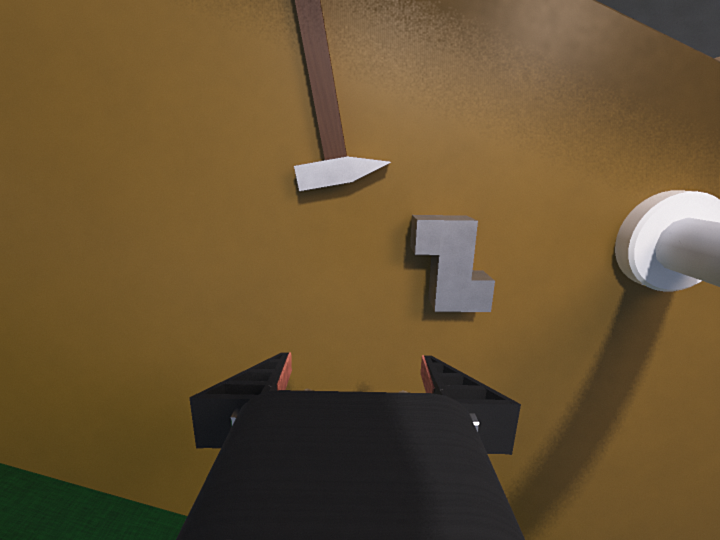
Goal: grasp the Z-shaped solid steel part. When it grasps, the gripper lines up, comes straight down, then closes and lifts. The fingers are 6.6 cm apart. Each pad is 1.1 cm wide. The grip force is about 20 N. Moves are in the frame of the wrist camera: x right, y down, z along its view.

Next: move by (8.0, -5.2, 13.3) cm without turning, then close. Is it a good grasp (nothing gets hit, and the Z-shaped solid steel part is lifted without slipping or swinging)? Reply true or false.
true

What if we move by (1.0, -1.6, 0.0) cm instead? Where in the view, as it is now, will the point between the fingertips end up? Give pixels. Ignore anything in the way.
(376, 332)

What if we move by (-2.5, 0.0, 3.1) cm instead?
(315, 349)

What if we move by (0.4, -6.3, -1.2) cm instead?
(363, 237)

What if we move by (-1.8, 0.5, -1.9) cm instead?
(315, 384)

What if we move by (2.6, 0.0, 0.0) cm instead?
(407, 363)

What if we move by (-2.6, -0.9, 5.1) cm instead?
(317, 329)

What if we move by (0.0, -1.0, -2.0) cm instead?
(355, 353)

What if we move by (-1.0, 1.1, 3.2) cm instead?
(339, 367)
